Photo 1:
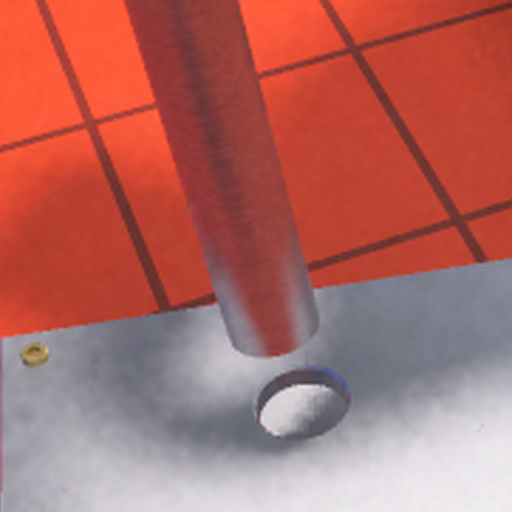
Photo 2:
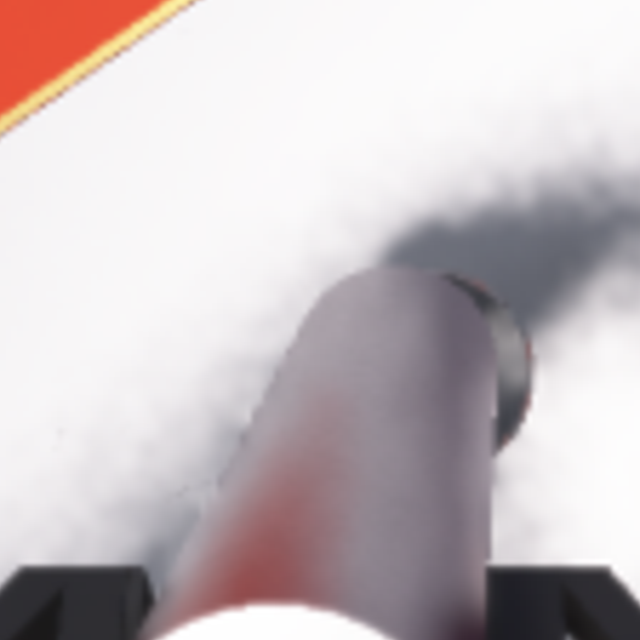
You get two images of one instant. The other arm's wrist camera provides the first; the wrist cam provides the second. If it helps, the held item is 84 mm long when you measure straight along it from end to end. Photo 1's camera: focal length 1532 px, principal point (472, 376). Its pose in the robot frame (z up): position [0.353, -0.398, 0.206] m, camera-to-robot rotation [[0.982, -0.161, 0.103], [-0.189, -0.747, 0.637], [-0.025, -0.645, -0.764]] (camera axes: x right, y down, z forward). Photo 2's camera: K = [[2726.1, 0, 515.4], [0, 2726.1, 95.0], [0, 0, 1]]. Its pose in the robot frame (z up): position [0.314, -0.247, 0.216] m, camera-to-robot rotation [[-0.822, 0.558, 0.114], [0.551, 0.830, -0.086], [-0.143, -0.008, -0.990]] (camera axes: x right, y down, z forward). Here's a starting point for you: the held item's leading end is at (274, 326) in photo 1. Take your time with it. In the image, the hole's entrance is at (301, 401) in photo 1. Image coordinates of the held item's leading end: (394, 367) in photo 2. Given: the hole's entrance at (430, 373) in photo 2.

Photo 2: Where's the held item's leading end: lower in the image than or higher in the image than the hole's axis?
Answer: higher
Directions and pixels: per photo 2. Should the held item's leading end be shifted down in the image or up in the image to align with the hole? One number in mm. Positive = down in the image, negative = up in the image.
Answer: 2.1
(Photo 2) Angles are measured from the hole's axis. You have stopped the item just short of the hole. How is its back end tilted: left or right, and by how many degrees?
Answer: Right, 8.2°
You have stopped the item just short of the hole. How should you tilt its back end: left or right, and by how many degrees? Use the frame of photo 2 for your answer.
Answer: Left, 8.2°
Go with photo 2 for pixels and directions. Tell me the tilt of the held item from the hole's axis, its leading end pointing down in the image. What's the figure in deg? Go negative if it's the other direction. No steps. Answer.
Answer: -4.3
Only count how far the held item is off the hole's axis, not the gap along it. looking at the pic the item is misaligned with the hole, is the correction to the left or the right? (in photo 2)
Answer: to the left
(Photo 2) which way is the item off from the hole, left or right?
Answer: right
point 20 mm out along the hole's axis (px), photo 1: (285, 310)
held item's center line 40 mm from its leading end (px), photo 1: (203, 79)
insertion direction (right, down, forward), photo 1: [0.03, 0.64, 0.76]
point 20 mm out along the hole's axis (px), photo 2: (374, 403)
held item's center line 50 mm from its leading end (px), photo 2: (344, 555)
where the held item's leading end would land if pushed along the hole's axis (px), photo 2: (444, 343)
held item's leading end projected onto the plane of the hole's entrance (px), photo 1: (289, 409)
